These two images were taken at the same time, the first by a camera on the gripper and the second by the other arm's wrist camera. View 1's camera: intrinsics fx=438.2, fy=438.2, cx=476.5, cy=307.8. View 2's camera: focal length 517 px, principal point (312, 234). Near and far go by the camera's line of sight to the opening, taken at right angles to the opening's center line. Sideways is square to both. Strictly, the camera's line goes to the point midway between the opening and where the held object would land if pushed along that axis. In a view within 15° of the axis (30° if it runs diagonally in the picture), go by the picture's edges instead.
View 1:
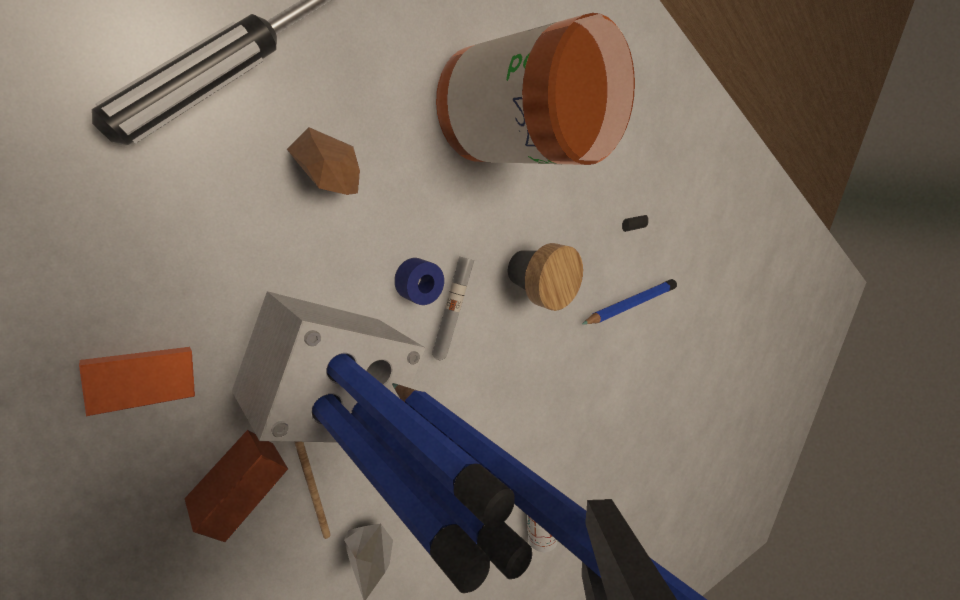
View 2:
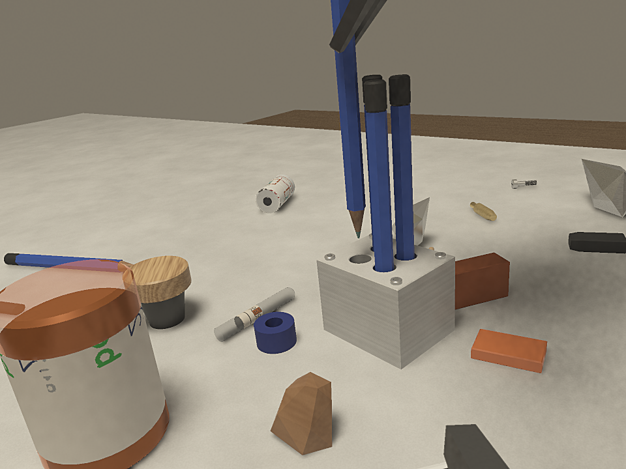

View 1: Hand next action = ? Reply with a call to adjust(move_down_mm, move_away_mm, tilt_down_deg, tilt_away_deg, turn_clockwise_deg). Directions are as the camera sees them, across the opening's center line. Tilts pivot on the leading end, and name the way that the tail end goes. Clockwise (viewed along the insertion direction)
adjust(0.3, 0.4, 0, 0, 0)
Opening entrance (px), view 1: (379, 373)
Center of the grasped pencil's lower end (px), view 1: (393, 384)
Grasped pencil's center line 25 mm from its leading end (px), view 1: (426, 410)
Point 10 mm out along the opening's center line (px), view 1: (390, 382)
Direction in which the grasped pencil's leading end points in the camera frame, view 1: [-0.63, -0.26, 0.73]
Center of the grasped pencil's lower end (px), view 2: (358, 238)
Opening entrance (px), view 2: (360, 258)
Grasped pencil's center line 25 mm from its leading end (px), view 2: (355, 194)
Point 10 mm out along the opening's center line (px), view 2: (359, 242)
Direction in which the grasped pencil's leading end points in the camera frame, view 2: [0.10, 0.92, 0.37]
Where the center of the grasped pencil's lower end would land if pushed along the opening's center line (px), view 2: (360, 258)
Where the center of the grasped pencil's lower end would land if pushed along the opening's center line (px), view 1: (378, 372)
